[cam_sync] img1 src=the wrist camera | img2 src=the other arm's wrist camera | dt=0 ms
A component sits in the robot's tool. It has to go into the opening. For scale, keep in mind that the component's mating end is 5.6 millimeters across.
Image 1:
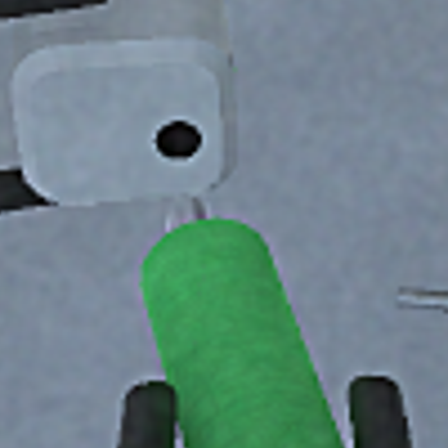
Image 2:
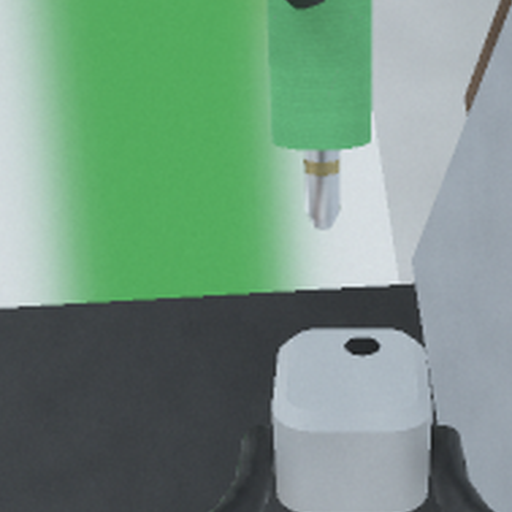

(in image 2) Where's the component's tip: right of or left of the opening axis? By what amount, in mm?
6.4 mm left

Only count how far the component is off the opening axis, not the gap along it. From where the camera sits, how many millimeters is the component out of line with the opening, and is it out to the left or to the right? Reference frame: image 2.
6.4 mm, to the left

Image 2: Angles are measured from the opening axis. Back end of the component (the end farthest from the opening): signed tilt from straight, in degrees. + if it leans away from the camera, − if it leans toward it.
8.3°

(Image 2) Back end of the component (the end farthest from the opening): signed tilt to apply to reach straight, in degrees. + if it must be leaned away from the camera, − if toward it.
-8.3°
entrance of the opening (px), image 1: (178, 140)
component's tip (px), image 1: (183, 202)
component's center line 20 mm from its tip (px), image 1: (216, 305)
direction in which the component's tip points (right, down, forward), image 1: [-0.21, -0.61, 0.77]
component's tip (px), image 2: (323, 227)
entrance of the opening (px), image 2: (362, 346)
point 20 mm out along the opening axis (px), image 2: (363, 240)
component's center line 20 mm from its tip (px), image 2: (321, 100)
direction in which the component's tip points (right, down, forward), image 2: [0.01, 0.91, 0.41]
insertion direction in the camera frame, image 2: [0.00, 0.85, 0.53]
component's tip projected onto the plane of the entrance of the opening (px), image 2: (325, 346)
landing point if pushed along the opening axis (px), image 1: (175, 101)
